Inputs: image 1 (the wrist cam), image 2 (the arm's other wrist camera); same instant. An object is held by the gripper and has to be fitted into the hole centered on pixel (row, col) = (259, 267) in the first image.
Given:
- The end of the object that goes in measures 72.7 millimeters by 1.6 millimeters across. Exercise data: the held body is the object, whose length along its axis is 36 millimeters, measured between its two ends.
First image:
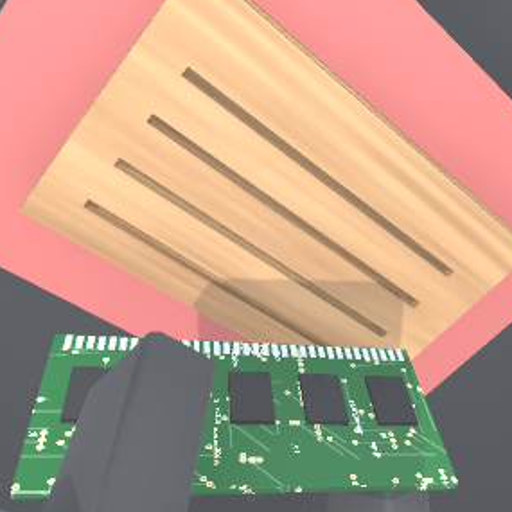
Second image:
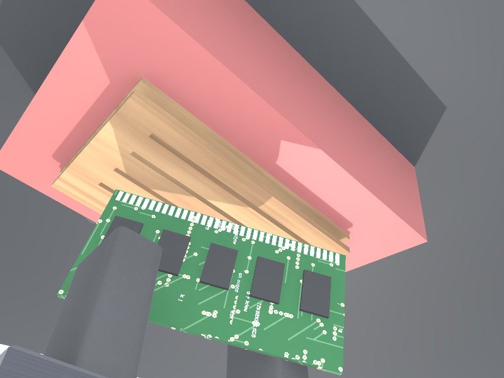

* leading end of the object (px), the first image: [243, 344]
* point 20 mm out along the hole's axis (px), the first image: [272, 314]
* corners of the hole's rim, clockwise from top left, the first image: [124, 160], [385, 330], [379, 336], [118, 168]
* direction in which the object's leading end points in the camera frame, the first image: [-0.19, -0.57, 0.80]
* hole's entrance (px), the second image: [220, 211]
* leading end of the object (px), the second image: [231, 223]
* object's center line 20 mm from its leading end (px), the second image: [216, 279]
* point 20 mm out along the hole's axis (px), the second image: [209, 260]
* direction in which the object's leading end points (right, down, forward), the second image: [0.18, -0.71, 0.68]
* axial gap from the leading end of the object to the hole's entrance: 13.5 mm
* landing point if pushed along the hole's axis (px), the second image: [238, 190]
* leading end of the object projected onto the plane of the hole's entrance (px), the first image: [242, 306]
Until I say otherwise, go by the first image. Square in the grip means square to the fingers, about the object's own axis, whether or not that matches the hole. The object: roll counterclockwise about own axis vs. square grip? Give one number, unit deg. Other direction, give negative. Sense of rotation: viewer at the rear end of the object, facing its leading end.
30
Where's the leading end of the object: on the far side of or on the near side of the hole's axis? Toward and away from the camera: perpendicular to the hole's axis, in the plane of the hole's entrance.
far side
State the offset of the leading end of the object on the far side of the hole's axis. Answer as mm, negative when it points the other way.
12.3
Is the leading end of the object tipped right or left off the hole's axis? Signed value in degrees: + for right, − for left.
-2
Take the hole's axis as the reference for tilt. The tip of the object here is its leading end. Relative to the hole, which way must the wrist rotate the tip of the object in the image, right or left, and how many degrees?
Right, 2 degrees
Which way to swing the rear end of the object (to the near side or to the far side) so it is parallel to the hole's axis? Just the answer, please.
near side
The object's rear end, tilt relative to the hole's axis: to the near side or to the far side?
far side
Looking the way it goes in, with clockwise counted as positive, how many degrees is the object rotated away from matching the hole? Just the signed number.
-30
